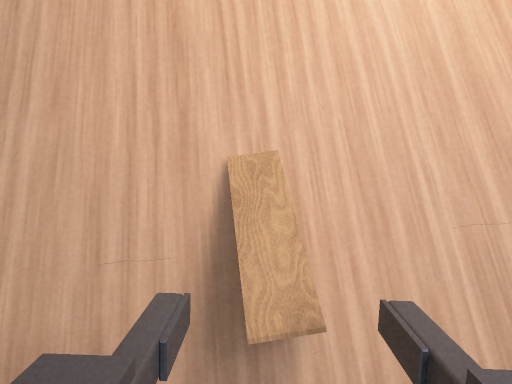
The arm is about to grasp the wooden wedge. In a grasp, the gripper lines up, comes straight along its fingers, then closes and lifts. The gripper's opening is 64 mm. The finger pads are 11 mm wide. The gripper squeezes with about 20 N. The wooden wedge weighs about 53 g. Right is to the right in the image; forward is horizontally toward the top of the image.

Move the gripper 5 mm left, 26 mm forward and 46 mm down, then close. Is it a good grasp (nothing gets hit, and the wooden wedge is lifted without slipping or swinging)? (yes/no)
yes
